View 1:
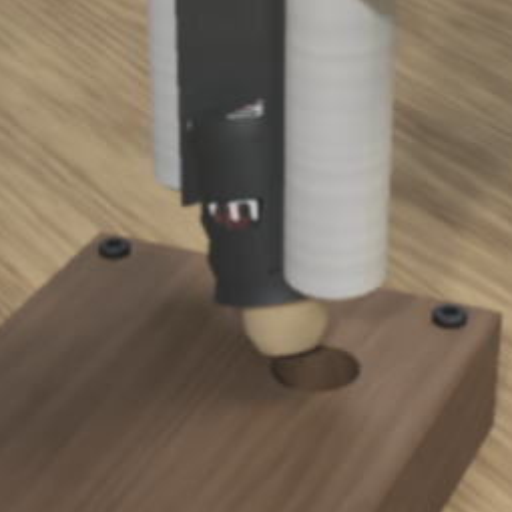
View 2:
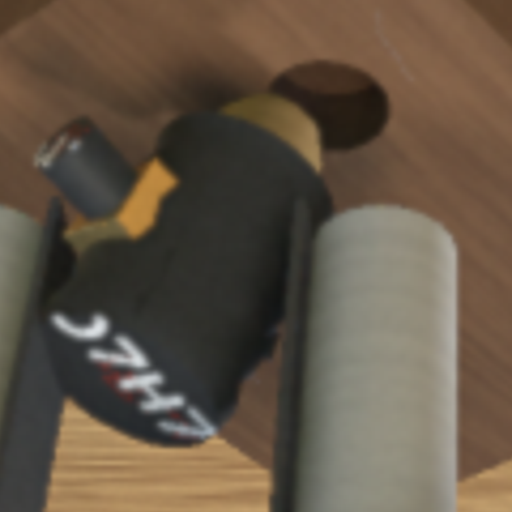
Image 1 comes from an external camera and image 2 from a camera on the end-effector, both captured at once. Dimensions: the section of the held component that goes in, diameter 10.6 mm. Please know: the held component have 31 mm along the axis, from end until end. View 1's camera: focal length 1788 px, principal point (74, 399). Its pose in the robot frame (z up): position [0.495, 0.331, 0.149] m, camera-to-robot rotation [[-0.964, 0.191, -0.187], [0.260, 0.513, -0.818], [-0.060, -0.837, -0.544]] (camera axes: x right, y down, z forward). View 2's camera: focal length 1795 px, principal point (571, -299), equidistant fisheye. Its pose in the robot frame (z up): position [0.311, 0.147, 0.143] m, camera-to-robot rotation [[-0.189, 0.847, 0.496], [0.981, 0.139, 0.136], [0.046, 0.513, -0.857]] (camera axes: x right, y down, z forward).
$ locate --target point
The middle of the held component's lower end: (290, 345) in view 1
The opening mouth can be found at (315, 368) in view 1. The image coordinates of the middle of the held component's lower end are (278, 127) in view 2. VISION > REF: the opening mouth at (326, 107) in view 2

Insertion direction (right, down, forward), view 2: [-0.05, -0.51, 0.86]
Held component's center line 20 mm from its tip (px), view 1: (264, 192)
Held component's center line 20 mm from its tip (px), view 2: (182, 287)
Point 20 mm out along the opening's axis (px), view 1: (317, 227)
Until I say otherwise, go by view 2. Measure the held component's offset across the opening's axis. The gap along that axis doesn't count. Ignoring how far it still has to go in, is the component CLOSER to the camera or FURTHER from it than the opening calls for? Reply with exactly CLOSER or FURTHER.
FURTHER
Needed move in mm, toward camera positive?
1.8 mm
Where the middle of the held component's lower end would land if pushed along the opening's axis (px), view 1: (289, 354)
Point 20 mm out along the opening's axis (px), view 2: (313, 277)
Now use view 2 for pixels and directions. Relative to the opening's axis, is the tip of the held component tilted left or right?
Right
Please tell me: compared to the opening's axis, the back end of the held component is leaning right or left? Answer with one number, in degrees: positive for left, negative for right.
18
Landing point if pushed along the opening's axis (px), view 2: (279, 116)
